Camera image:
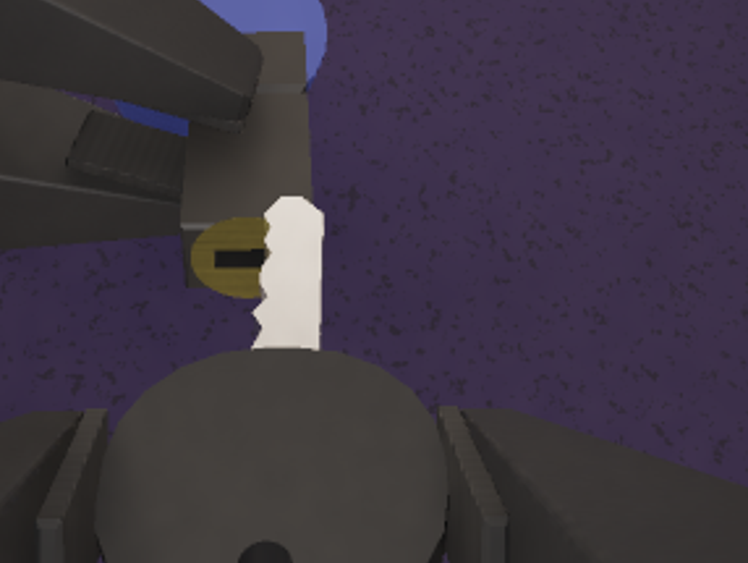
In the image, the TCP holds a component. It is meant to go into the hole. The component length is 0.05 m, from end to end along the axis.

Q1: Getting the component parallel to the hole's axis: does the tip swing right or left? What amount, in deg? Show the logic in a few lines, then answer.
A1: Tip at [292, 205]
30 mm back along its center line: [277, 422]
If it were straight, that would be at [297, 445]
The difference has a component of 21.1 px left
At about 11.79 px/mm, that's 21.1 / 11.79 = 1.8 mm
Its rear end leans asin(1.8 / 30) = 3° that way, so its tip points right
Final answer: left, 3°
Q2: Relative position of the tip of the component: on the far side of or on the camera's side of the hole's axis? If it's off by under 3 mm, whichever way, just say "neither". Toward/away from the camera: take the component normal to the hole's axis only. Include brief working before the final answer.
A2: Tip at [292, 205], hole at [247, 258]
Gap along the axis ≈ 0.3 mm
Pushed straight in, it lands at [291, 203]
Its miss has a component of 55.3 px towards the camera
Scale that way ≈ 6.58 px/mm
Offset = 55.3 / 6.58 = 8.4 mm
Final answer: camera's side
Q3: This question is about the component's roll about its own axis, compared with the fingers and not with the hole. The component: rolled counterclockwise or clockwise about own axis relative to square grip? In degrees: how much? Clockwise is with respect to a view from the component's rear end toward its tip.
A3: counterclockwise, 4°
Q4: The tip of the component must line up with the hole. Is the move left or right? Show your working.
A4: Tip at [292, 205], hole at [247, 258]
Gap along the axis ≈ 0.3 mm
Pushed straight in, it lands at [291, 203]
Its miss has a component of 44.1 px right
Scale that way ≈ 9.13 px/mm
Offset = 44.1 / 9.13 = 4.8 mm
Final answer: left
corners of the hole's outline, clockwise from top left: [213, 249], [281, 248], [281, 267], [214, 268]
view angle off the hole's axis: 46°
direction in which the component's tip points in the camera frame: [0.05, -0.54, 0.84]
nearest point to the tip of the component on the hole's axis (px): [247, 260]
